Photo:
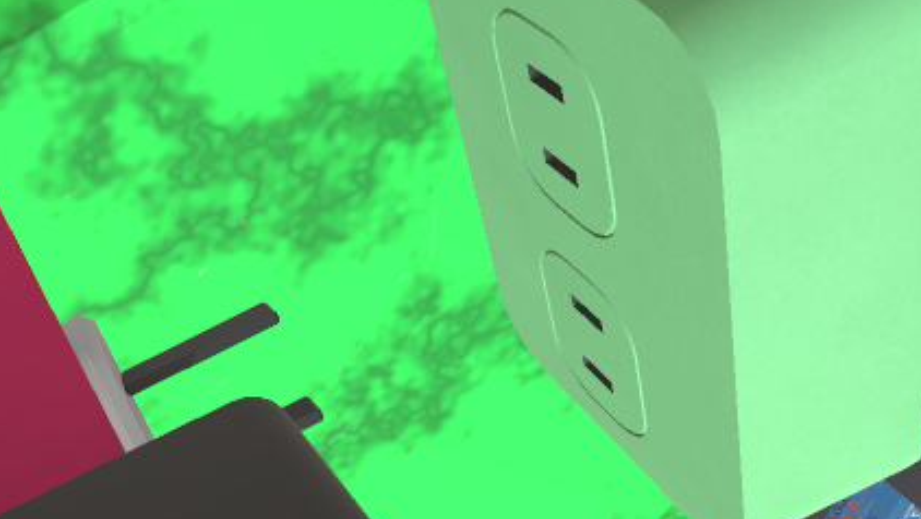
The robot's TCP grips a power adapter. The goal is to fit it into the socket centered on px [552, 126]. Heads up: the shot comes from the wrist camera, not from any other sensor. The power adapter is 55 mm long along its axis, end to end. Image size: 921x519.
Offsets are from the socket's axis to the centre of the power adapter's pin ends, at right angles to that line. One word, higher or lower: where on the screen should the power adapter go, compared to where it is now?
higher
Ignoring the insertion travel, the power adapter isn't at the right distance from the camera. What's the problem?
It's too close to the camera.
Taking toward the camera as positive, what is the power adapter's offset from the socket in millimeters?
13.8 mm
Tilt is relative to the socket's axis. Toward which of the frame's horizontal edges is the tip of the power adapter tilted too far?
Toward the bottom edge
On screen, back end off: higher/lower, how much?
Higher, 2.6°
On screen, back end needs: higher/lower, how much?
Lower, 2.6°
